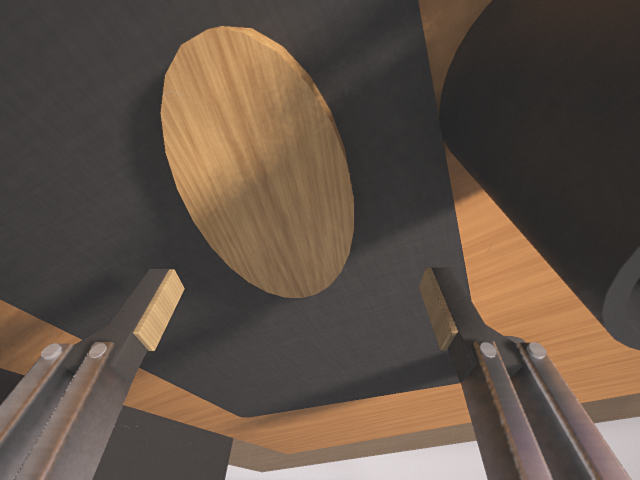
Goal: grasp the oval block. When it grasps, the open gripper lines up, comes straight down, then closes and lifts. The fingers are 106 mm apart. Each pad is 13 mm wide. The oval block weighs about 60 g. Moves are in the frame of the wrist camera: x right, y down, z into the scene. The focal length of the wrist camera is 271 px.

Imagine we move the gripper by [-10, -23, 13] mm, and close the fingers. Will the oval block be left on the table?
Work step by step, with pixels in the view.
Open fingertips: [172, 228] and [391, 226]
Their height above the table: 8 mm
Way in: clear.
The fingers overlap it by 7 mm from their tips.
Width at the pads: 70 mm
Once gripped, the pads press on it about 5° from head-on.
Weight: about 60 g
Center of mass: [273, 201], 15 mm horizontally from the middle of where it's gripped
The pads can hold that.
Answer: No

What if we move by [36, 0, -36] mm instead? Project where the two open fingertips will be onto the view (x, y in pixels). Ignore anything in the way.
[237, 295] and [584, 293]

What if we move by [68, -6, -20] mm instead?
[337, 270] and [630, 268]

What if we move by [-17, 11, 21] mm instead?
[167, 294] and [372, 293]
